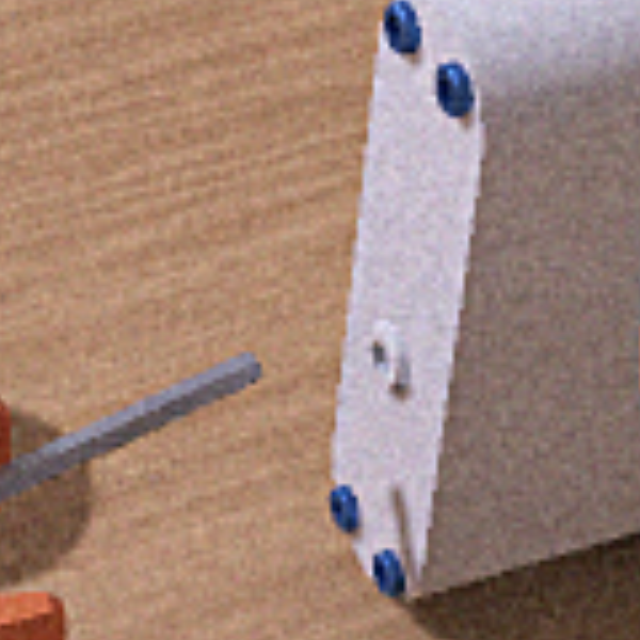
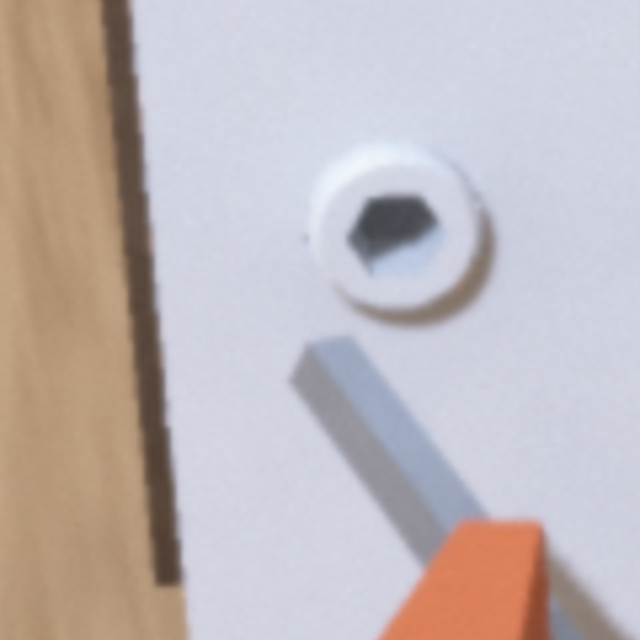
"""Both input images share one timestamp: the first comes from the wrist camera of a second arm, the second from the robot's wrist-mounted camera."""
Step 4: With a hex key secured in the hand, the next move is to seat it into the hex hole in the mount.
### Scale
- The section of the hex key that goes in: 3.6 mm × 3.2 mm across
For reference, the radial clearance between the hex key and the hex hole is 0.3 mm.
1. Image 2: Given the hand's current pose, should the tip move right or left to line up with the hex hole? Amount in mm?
3.8 mm right

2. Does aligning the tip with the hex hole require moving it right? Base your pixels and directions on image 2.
yes

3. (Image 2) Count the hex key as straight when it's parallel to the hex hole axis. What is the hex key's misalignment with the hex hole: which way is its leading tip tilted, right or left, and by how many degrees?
Left, 13 degrees

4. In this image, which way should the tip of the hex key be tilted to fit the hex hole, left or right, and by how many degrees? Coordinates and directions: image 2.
Right, 13 degrees

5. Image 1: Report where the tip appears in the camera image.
(254, 365)

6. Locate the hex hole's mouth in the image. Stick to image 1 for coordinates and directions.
(379, 358)

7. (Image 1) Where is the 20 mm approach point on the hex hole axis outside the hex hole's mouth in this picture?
(206, 404)

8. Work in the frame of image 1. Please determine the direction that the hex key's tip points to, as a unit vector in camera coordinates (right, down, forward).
[0.80, -0.36, 0.47]

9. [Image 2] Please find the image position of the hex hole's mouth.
(396, 236)

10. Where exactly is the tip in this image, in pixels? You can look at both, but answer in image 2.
(330, 371)

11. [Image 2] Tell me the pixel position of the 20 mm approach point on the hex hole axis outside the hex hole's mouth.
(440, 438)

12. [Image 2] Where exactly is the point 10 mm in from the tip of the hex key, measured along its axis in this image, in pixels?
(406, 474)

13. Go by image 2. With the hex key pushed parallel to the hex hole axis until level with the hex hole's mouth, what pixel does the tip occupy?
(308, 245)

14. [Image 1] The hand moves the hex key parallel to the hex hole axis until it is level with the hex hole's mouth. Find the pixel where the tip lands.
(363, 337)

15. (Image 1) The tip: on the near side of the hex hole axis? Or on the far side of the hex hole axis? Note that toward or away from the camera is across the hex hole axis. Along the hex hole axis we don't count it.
far side

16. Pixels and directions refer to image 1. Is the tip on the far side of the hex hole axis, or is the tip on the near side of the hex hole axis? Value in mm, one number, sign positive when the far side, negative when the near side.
+2.8
